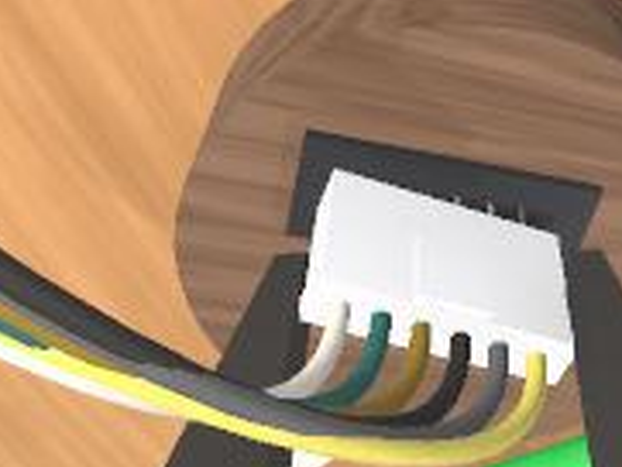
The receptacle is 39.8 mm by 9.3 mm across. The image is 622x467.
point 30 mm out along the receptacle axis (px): [441, 346]
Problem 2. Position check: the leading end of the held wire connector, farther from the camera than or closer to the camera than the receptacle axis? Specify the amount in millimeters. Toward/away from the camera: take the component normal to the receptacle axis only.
closer, 6.9 mm
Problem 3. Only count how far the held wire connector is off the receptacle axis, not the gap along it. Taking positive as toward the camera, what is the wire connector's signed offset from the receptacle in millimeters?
+6.9 mm
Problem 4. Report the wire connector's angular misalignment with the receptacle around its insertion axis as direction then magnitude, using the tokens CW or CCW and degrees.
CW 8
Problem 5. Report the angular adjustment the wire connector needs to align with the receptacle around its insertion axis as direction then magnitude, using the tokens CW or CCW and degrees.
CCW 8
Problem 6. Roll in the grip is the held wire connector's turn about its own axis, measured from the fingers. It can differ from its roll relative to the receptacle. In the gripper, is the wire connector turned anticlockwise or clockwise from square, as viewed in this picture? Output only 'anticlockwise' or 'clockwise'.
clockwise
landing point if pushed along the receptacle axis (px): [440, 184]
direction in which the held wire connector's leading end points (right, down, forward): [-0.04, -0.55, 0.83]
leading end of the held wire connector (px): [439, 220]
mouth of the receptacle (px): [442, 214]
